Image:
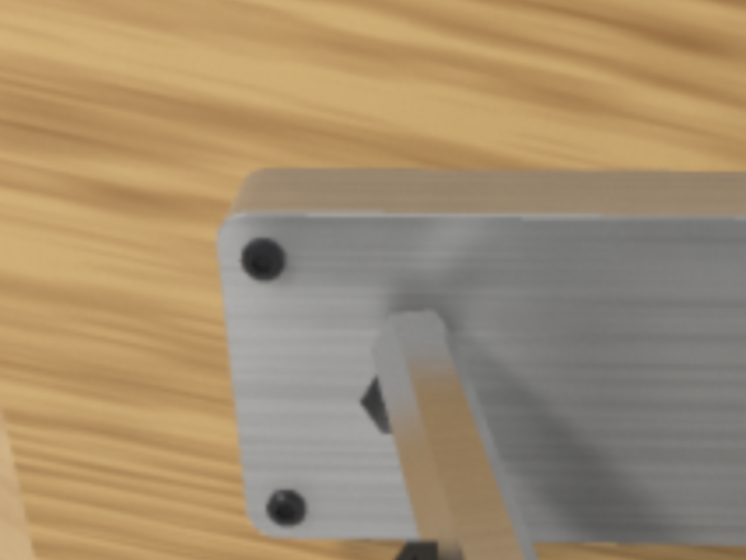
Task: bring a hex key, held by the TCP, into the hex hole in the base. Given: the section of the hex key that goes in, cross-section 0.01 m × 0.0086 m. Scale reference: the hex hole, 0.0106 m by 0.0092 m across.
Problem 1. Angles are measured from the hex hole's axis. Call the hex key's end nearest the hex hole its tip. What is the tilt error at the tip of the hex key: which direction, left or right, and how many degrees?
Left, 13.0°
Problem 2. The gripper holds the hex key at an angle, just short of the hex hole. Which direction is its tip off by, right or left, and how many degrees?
Left, 13.0 degrees
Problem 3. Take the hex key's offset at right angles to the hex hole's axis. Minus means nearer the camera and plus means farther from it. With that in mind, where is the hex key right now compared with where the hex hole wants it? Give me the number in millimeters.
-10.4 mm
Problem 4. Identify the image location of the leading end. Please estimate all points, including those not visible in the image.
(412, 342)
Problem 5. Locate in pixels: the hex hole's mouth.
(402, 402)
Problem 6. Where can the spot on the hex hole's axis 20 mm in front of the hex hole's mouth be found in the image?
(387, 497)
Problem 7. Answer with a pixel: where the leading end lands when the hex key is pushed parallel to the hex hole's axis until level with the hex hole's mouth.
(414, 328)
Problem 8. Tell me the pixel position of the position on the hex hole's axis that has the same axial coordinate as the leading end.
(400, 418)
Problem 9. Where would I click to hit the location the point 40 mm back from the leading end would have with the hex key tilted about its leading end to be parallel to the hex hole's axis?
(379, 554)
